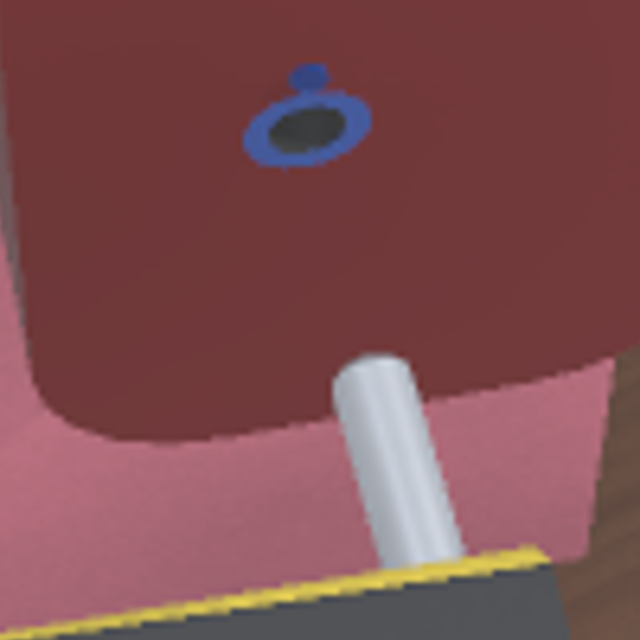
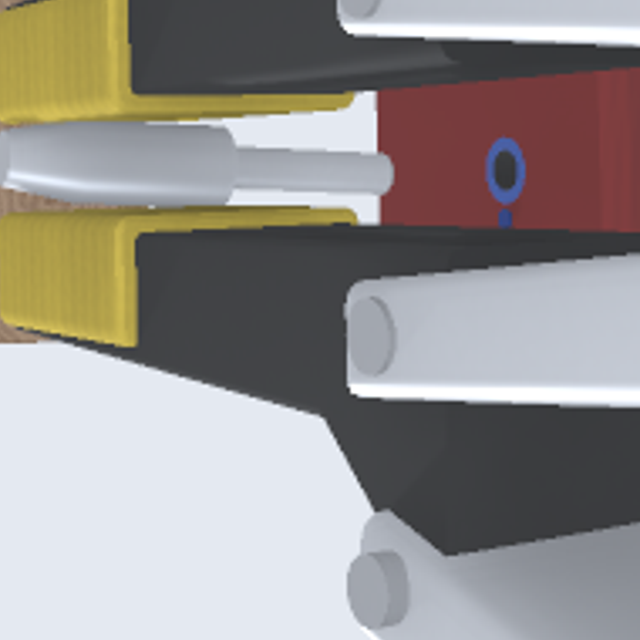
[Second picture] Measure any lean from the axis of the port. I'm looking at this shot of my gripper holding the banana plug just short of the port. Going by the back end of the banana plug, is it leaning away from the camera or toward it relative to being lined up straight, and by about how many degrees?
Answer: Away from the camera, 2°
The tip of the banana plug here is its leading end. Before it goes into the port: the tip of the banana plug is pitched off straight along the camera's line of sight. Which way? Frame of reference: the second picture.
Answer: Toward the lens
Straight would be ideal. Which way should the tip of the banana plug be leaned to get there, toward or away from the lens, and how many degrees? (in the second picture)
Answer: Away from the lens, 2°
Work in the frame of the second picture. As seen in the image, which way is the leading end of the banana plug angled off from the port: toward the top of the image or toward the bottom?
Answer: bottom
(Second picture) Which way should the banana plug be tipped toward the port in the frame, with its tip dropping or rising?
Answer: rising
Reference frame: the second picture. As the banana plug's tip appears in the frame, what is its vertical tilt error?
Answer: Tip tilted down
